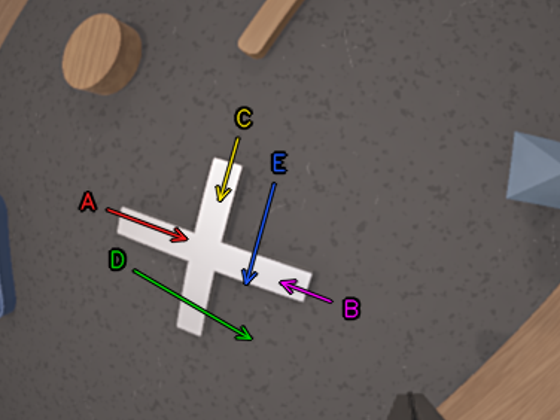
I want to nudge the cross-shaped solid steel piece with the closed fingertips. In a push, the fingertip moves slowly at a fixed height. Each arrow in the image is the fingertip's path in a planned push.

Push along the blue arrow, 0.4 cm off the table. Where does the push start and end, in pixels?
From (274, 183) to (246, 283)

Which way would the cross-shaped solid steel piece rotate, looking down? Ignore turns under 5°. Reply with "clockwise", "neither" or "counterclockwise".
clockwise
